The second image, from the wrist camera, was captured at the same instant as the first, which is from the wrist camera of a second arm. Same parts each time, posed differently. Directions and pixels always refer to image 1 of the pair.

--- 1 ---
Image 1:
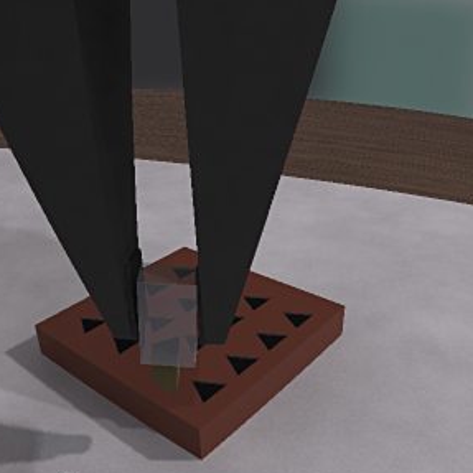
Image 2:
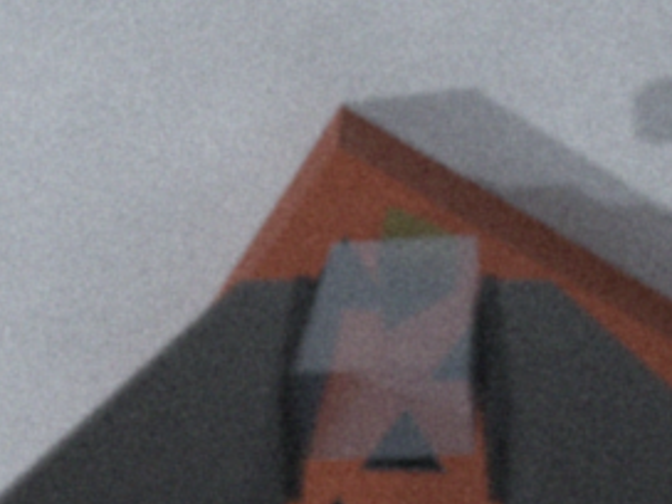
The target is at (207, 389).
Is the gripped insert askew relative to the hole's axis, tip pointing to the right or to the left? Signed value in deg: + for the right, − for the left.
-4
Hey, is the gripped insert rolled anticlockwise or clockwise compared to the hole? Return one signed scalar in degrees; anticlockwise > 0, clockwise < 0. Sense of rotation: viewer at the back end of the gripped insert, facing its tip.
38
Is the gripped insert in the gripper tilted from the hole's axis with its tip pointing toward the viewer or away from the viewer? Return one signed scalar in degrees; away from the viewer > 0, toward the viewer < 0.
4
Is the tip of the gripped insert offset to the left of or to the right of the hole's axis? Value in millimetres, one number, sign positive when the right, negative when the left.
-9.6

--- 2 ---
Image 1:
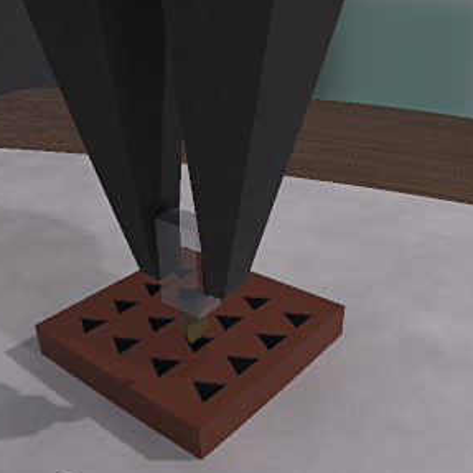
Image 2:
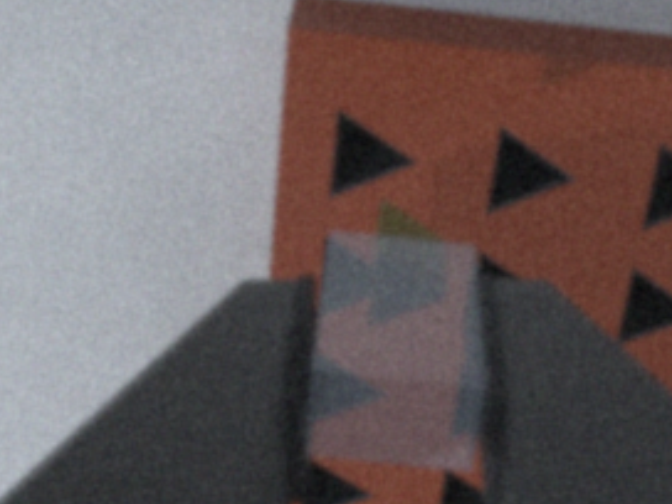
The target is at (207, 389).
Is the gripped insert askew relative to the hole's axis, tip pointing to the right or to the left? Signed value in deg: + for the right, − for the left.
0
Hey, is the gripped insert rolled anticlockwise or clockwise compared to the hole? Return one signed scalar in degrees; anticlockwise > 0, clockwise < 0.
0
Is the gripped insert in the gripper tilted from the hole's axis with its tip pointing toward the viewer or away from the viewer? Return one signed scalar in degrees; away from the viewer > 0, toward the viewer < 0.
1
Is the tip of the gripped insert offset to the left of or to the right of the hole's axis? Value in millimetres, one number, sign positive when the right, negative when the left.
-3.1
